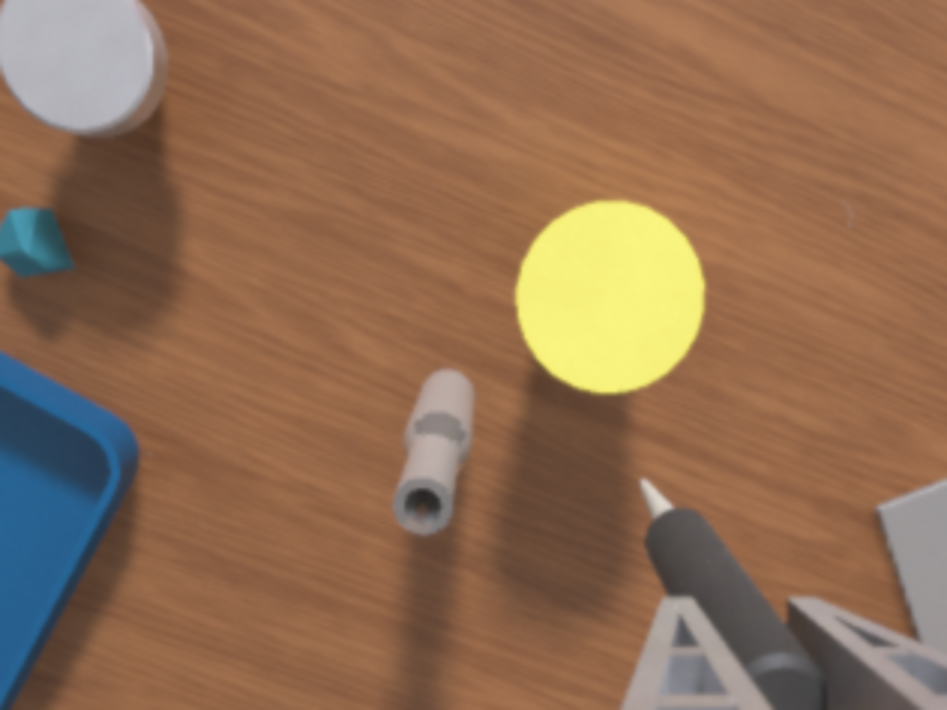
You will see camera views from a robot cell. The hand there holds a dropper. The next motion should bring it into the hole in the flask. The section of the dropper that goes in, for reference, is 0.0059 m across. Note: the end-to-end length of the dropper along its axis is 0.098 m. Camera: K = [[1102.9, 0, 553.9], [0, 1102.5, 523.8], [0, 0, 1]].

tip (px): (642, 482)
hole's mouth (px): (422, 506)
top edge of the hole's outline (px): (422, 487)
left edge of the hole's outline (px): (404, 506)
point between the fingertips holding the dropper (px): (738, 621)
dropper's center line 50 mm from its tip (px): (692, 562)
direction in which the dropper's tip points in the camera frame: [-0.06, -0.26, 0.96]
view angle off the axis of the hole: 15°
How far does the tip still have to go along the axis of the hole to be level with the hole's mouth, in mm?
Hard to tell when looking along the axis: roughly 0 to 21 mm. A side view would settle it.
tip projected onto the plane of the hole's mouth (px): (640, 478)
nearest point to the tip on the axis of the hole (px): (421, 510)
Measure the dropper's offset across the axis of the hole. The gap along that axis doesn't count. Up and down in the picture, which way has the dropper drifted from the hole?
Up
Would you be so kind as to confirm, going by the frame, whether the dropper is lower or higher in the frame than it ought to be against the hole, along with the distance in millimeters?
Higher, 4.7 mm
